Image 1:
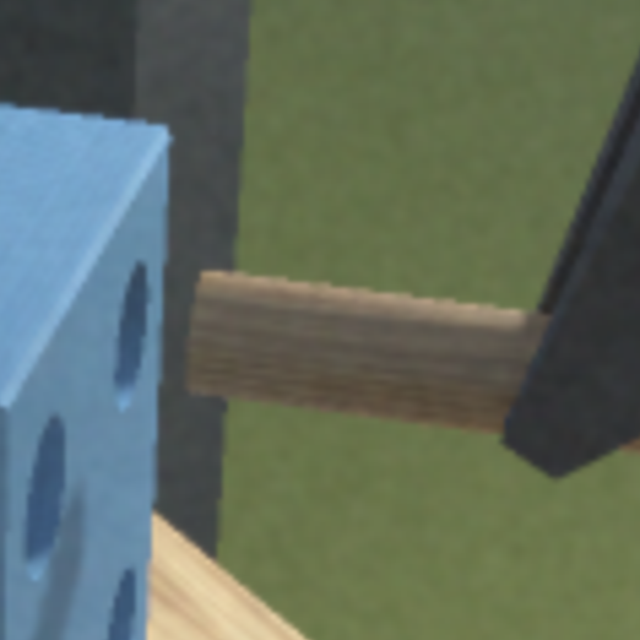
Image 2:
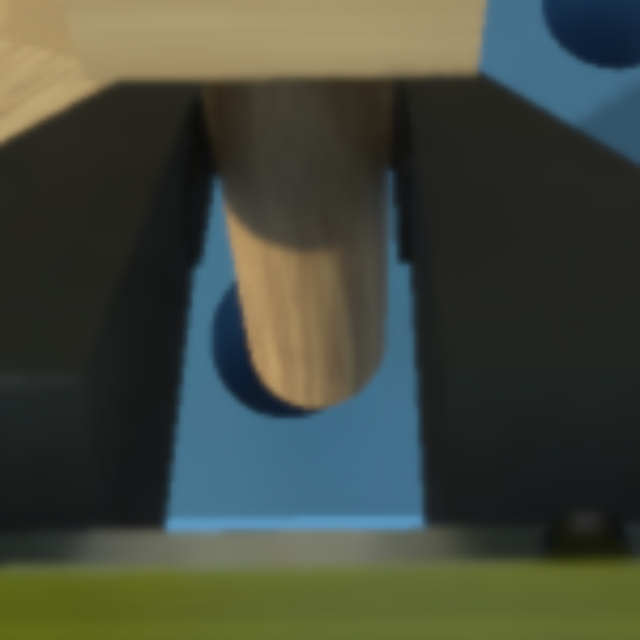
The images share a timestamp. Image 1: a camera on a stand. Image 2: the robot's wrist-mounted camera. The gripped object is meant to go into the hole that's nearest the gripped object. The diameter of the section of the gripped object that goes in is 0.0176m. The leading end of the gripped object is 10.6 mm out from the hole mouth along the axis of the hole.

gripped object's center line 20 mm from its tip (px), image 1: (337, 350)
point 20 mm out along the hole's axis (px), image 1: (266, 353)
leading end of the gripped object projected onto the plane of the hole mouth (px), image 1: (126, 322)
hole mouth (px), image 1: (131, 335)
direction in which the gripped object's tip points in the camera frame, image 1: [-0.98, -0.15, 0.12]
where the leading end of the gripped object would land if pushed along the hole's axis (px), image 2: (320, 364)
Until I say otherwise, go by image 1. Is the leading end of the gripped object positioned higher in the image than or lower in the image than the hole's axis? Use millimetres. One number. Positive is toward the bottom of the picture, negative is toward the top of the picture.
-1.8
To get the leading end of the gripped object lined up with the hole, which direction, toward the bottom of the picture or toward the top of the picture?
down
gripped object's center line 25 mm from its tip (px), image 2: (311, 253)
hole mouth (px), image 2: (289, 334)
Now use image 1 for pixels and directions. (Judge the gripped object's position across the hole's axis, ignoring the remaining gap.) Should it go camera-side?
No.
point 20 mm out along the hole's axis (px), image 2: (282, 274)
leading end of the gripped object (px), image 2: (318, 335)
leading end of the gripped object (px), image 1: (199, 331)
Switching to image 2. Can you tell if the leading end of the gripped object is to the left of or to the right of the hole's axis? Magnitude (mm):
3.7 mm right
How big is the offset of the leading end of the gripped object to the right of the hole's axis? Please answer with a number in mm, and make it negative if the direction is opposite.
3.7
